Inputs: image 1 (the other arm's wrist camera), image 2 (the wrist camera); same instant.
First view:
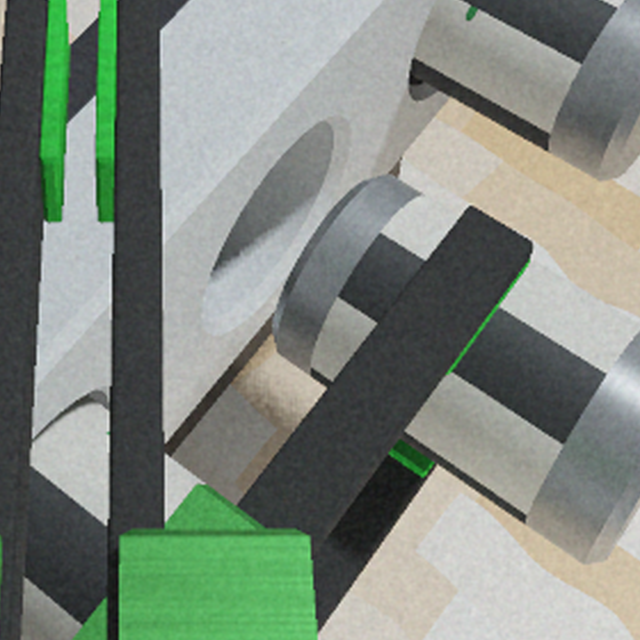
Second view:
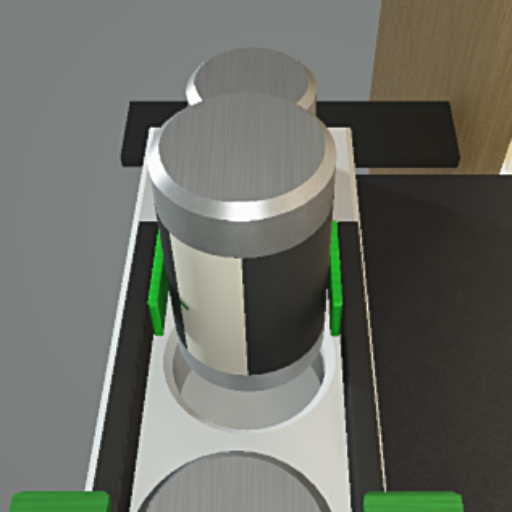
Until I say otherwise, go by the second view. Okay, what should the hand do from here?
It's lined up and straight, so slide it straight in.
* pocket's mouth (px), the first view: [279, 226]
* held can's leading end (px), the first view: [327, 258]
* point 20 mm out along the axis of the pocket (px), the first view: [386, 295]
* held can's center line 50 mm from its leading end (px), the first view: [619, 447]
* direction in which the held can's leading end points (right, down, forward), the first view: [-0.78, -0.46, 0.43]
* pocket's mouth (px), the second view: [249, 355]
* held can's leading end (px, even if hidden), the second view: [251, 332]
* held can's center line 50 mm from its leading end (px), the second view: [243, 169]
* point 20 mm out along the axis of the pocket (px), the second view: [246, 303]
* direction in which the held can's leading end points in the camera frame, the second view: [0.00, 0.69, 0.73]
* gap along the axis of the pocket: 9.1 mm
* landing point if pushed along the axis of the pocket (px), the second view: [252, 355]
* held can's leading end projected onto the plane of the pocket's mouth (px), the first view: [279, 227]
